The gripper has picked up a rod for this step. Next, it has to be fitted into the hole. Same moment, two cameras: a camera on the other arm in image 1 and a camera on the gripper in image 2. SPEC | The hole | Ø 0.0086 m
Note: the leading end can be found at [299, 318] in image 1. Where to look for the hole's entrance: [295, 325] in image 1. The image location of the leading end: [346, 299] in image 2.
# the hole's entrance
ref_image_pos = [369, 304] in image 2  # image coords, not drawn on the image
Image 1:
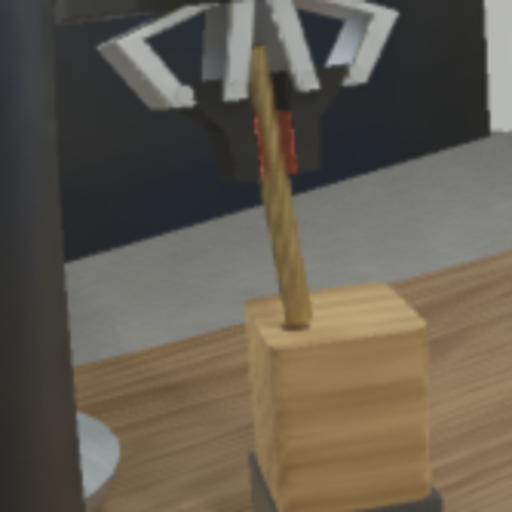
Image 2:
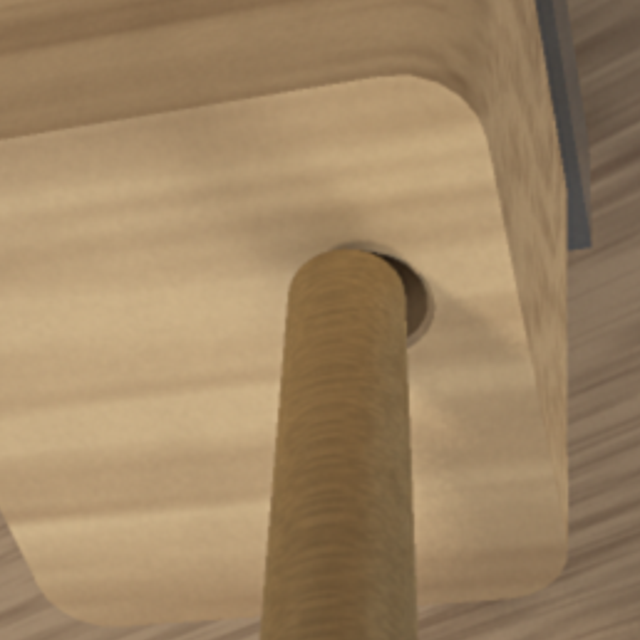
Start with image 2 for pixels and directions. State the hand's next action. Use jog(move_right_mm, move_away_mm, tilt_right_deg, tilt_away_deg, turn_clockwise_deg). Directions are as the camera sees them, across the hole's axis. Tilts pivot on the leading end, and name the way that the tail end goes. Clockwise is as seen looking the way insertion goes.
jog(1.7, 2.4, -5, 4, 0)
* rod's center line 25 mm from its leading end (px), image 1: [284, 237]
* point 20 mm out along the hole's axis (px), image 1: [291, 260]
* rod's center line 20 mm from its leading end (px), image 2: [342, 477]
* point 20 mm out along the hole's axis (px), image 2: [336, 489]
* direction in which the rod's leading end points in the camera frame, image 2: [0.04, -0.57, 0.82]
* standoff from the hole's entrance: 3.2 mm
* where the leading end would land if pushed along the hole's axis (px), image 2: [351, 273]
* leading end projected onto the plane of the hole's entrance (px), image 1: [299, 328]

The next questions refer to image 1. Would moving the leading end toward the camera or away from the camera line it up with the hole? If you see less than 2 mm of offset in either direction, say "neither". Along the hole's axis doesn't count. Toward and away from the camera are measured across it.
away

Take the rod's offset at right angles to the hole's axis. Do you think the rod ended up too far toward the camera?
Yes
